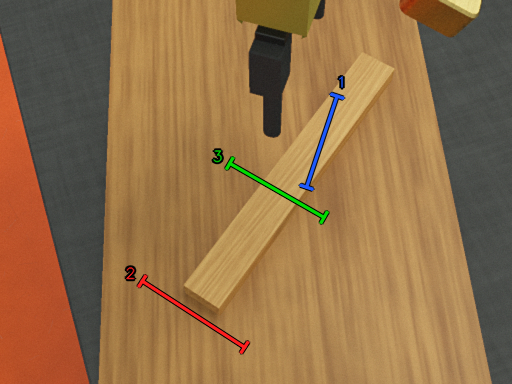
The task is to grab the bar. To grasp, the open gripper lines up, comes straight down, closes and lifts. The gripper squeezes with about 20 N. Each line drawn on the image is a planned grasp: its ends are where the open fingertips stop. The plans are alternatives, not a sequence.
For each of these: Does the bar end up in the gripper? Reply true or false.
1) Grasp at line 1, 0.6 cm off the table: false
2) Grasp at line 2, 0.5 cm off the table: false
